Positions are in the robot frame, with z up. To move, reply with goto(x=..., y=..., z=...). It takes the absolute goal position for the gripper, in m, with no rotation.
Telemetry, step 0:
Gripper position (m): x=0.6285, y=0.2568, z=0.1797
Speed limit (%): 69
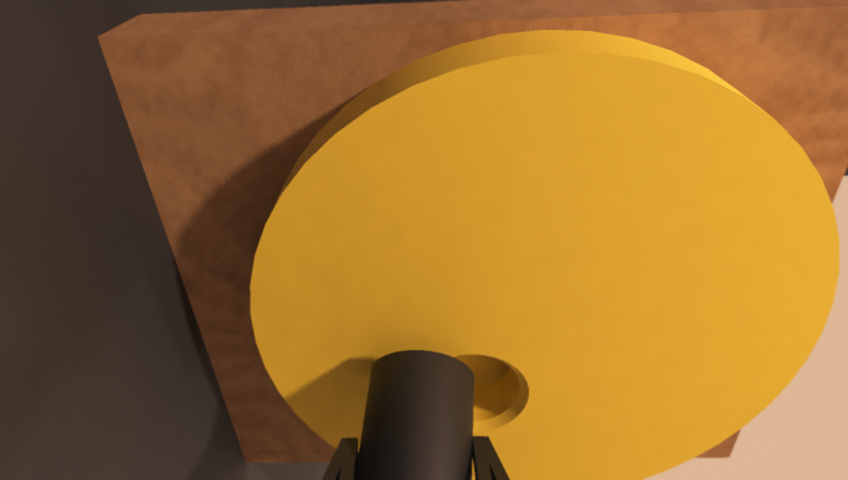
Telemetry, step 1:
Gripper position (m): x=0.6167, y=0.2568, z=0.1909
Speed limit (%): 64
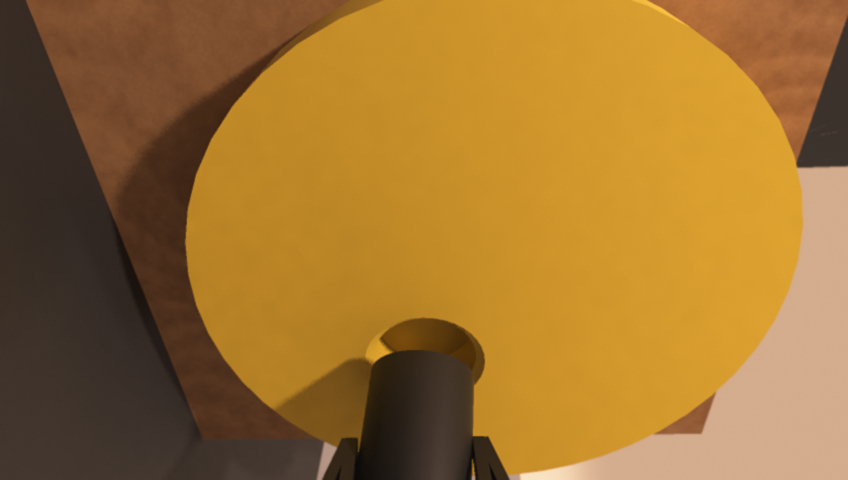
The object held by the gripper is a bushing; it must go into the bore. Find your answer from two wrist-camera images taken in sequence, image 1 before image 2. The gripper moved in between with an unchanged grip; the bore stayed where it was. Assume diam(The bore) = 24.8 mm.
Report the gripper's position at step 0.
x=0.6285, y=0.2568, z=0.1797
